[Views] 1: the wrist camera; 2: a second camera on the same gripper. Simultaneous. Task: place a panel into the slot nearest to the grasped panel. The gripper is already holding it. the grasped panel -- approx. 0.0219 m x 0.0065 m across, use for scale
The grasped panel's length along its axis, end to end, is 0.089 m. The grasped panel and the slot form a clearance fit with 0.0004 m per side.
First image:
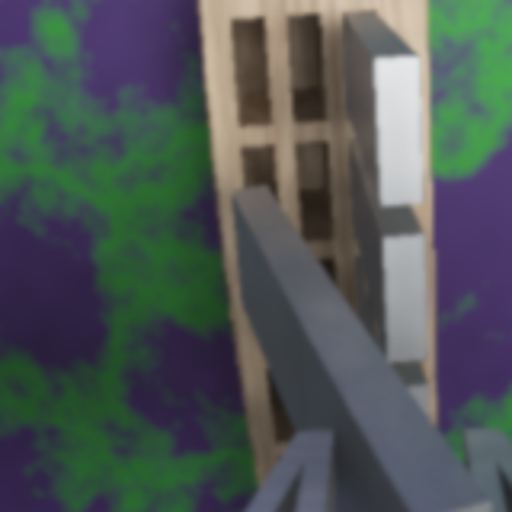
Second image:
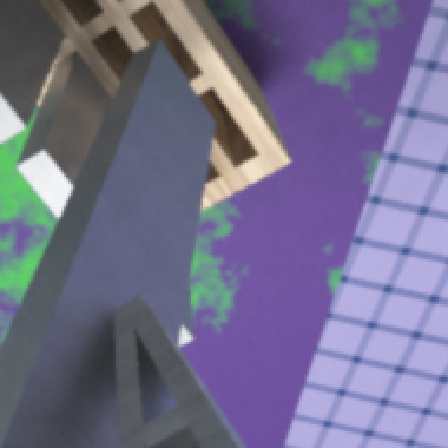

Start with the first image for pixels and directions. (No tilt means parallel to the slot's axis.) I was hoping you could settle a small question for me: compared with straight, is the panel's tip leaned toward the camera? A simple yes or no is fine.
No
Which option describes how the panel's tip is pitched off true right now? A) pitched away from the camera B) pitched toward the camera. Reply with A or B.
A
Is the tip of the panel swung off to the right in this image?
No.
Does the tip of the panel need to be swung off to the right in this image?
Yes.
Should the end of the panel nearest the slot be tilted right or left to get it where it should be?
right
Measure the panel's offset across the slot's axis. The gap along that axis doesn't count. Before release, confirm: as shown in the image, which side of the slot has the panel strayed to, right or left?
Left
